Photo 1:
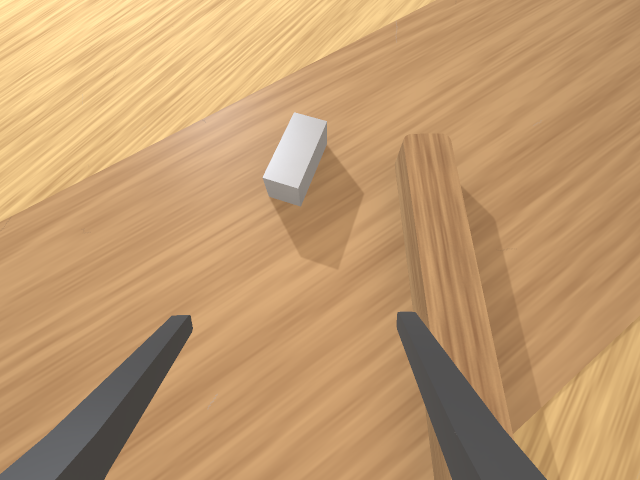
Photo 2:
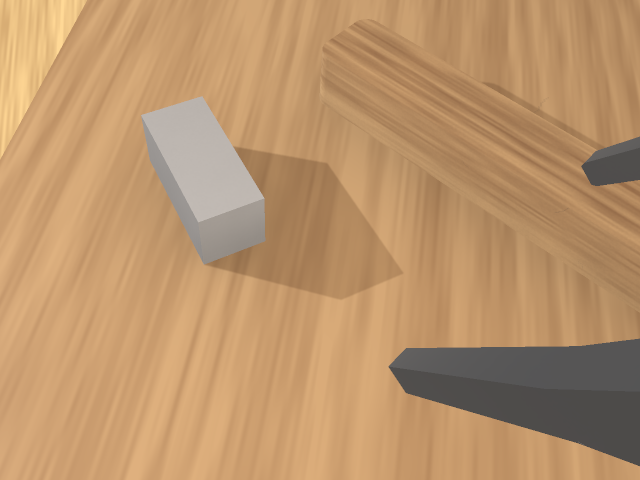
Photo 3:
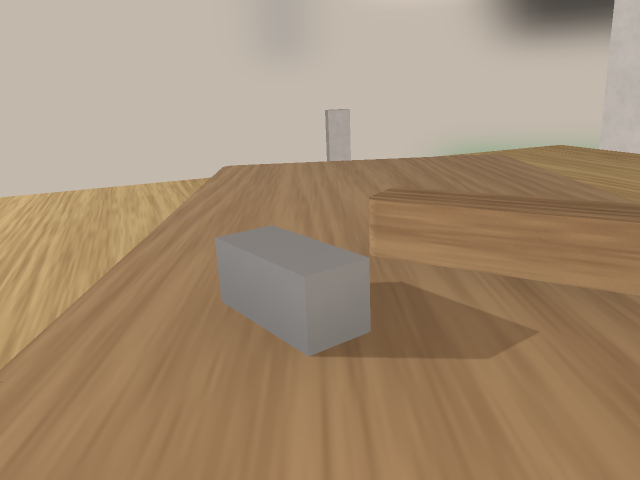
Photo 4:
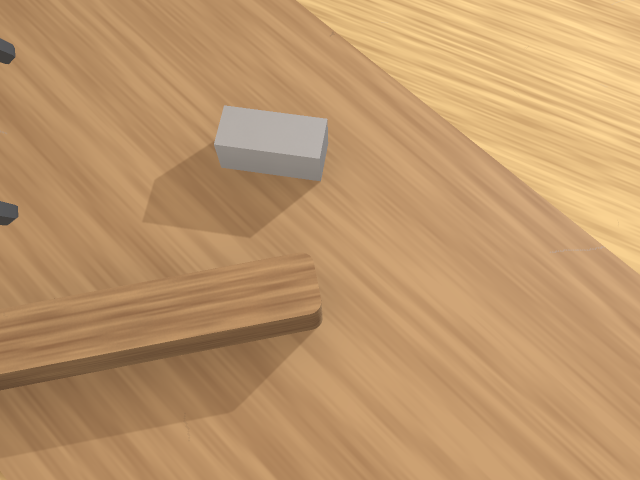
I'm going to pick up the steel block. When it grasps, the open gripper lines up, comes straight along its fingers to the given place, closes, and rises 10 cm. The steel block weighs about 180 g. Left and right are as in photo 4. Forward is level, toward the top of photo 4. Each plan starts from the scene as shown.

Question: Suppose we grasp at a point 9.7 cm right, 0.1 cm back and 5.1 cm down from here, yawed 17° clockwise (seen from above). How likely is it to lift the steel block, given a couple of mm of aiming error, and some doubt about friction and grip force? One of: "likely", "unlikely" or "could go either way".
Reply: could go either way

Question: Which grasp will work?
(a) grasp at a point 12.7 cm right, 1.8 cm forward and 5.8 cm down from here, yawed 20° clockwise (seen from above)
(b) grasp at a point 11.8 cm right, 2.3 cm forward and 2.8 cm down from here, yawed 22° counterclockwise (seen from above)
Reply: (a)

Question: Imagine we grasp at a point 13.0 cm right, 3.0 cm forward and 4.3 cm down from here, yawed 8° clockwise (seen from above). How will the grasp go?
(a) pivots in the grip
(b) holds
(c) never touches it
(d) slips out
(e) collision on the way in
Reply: d

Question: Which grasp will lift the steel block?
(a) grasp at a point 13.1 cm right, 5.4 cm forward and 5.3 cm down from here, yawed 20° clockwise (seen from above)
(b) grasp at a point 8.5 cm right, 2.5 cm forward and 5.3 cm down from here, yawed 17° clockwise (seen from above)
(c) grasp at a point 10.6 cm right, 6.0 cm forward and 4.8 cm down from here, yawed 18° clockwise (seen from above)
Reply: (b)

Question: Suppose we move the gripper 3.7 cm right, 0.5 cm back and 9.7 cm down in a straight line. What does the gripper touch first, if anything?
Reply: The table

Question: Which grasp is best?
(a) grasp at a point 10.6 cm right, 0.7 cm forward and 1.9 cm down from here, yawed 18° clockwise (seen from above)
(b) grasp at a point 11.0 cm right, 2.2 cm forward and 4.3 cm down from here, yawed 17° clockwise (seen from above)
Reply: (b)

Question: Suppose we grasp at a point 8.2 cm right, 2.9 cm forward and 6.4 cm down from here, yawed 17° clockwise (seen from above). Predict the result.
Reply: A finger hits the table on the way in.

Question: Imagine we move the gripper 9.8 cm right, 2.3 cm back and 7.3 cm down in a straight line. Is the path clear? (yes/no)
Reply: no
